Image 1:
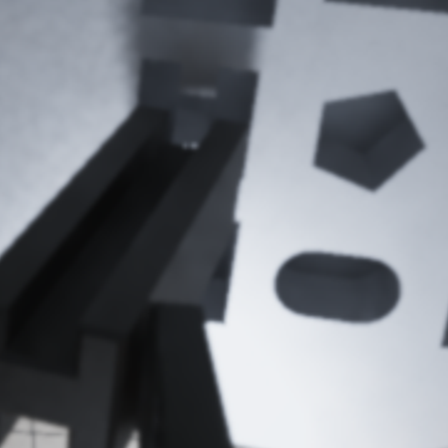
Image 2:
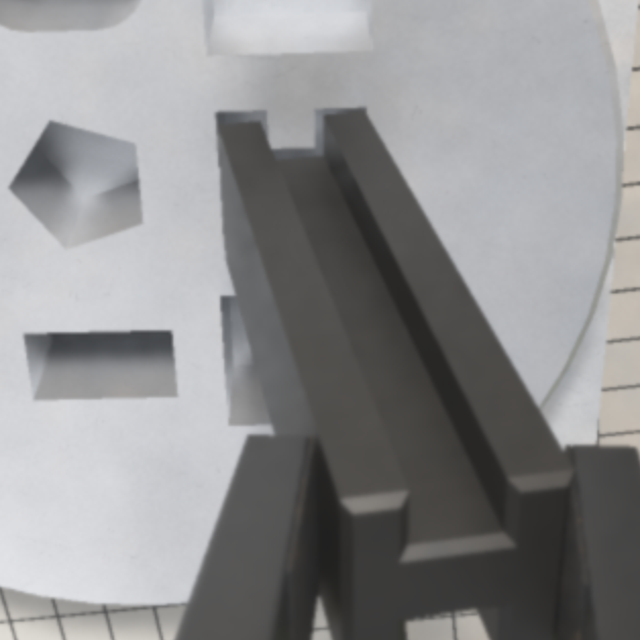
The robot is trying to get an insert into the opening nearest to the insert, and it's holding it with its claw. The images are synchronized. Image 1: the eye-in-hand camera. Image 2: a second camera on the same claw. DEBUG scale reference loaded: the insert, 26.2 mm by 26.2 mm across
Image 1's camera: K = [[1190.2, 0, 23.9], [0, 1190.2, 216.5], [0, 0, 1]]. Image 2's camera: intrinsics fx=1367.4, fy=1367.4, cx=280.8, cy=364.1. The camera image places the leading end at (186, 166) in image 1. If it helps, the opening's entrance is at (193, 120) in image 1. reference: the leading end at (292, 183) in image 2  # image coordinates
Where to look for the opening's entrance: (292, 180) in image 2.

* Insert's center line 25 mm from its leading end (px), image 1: (162, 203)
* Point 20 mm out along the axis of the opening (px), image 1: (190, 150)
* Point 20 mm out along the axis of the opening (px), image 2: (292, 222)
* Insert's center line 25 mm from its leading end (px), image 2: (318, 246)
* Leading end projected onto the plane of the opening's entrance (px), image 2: (293, 151)
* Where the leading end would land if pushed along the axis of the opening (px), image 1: (189, 142)

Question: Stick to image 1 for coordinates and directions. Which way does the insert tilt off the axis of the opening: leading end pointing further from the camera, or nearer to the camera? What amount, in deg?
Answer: Further, 2°

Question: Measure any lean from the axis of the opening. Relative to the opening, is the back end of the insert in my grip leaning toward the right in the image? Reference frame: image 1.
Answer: No

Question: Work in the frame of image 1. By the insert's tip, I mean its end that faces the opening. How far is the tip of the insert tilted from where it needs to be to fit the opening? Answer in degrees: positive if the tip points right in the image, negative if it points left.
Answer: +10°

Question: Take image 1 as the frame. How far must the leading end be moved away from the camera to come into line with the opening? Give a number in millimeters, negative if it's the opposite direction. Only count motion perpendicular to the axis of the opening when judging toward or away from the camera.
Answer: -6

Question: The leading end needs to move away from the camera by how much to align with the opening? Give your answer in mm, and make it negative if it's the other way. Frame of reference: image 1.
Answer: -6

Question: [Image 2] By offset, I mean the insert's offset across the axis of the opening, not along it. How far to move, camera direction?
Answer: 6 mm away from the camera.
